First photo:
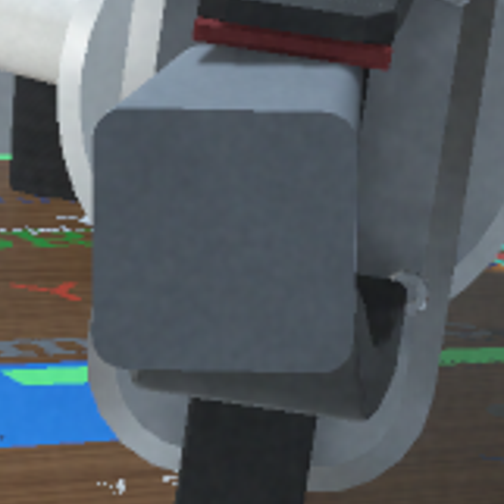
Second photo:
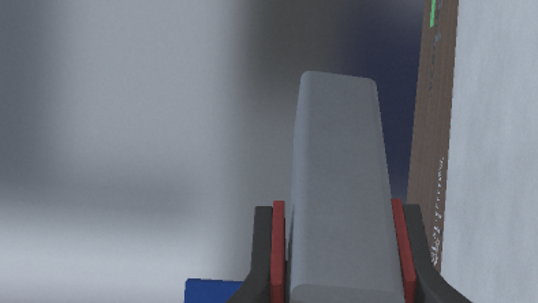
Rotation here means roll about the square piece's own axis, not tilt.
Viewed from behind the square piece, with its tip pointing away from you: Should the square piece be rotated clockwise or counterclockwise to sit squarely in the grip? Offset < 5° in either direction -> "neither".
counterclockwise
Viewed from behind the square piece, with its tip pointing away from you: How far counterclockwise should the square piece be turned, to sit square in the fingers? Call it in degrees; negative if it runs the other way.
7
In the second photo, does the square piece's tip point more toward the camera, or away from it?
away
